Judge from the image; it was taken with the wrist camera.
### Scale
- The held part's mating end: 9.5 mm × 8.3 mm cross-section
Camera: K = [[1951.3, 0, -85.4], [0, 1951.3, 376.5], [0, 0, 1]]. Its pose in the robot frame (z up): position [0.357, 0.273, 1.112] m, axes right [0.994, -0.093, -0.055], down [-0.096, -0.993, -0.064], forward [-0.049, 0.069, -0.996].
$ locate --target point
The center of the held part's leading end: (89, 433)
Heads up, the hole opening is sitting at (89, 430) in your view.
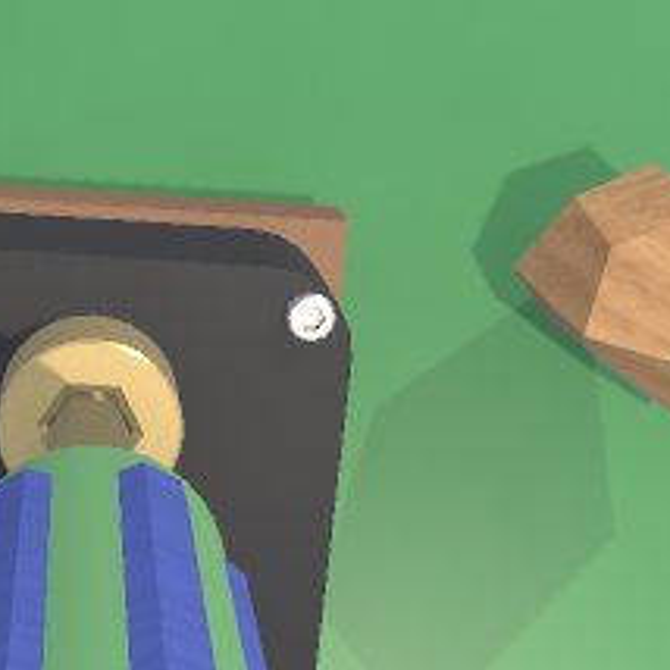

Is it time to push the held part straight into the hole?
Yes. It's lined up and straight, so guide it straight in.

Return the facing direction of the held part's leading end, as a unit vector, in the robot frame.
[0.06, 0.31, -0.95]

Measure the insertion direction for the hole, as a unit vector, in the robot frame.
[0.05, 0.31, -0.95]

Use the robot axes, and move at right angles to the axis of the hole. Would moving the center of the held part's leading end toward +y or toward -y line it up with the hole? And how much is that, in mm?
0 mm
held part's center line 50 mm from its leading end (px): (92, 592)
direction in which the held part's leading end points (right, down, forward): [0.08, -0.26, 0.96]
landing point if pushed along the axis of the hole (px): (89, 430)
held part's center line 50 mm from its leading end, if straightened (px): (95, 593)
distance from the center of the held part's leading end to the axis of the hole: 0 mm
